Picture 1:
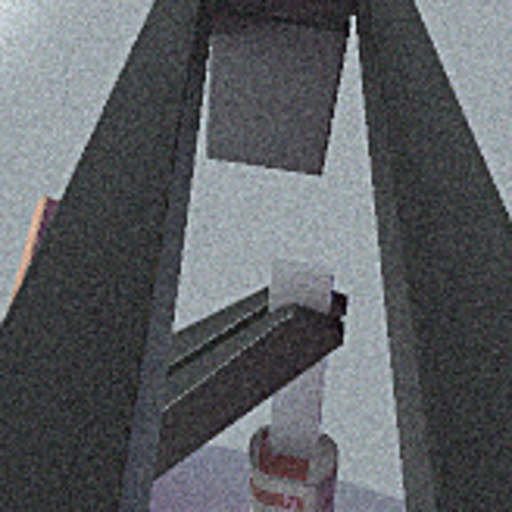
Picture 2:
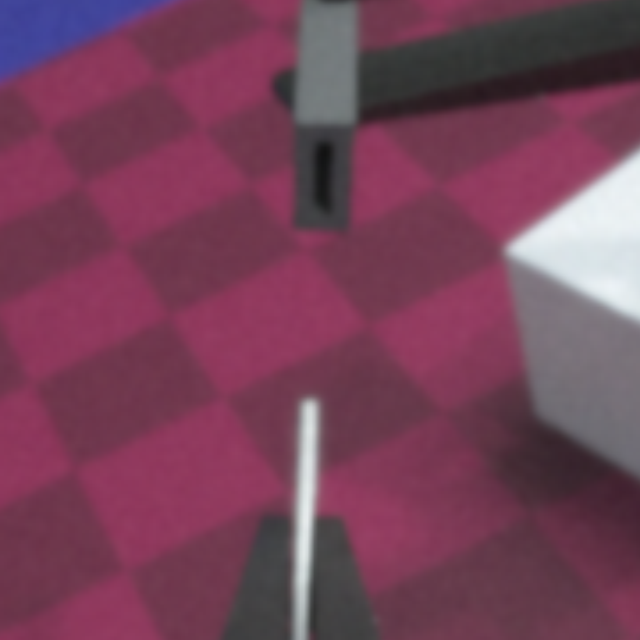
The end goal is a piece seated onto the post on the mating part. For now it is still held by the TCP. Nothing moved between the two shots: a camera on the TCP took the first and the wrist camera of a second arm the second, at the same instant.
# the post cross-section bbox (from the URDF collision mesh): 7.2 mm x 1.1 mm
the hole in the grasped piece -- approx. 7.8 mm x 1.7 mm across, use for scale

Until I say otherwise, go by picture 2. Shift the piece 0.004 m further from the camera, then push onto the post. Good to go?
No. Tilt the piece's rear end 3° nearer to the camera, pivoting on its leading end. Then make that move, and slide it straight on.

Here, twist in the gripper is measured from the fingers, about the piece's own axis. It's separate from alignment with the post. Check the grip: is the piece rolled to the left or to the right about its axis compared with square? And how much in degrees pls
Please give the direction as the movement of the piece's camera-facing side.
7° left

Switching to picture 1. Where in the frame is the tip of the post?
x=301, y=266

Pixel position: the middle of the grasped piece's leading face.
x=266, y=144

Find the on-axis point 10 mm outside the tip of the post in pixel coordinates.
x=303, y=227

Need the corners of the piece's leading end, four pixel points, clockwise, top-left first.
x=213, y=112, x=328, y=130, x=322, y=178, x=204, y=159

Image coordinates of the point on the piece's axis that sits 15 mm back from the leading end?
x=276, y=61

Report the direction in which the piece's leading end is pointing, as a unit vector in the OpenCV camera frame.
[-0.03, 0.60, 0.80]

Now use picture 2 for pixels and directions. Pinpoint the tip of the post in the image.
x=309, y=435

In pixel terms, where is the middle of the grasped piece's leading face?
x=322, y=179

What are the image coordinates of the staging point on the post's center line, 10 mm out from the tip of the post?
x=313, y=347

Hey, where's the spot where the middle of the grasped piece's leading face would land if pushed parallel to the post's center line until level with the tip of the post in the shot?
x=313, y=399

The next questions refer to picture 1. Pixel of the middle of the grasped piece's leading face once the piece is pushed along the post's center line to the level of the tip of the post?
x=267, y=264
